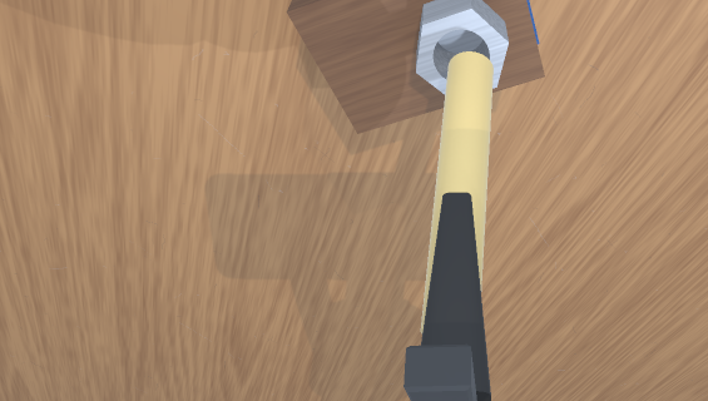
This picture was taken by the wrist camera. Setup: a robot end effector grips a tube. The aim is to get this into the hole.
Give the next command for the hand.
Tilt the tube's back end 6.6° right and 16.1° towards the camera, pivoting on its tip. Shift the tube 2.5 mm left. Then slide it straight in.
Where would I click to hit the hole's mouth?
[461, 57]
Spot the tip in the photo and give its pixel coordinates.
[470, 69]
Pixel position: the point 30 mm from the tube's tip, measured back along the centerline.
[464, 154]
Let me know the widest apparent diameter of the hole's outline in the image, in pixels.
57 px
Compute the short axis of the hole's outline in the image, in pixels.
54 px
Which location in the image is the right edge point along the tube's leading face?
[493, 69]
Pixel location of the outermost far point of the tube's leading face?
[472, 86]
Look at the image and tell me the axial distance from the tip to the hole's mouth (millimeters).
9.2 mm
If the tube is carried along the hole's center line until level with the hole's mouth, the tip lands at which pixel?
[469, 54]
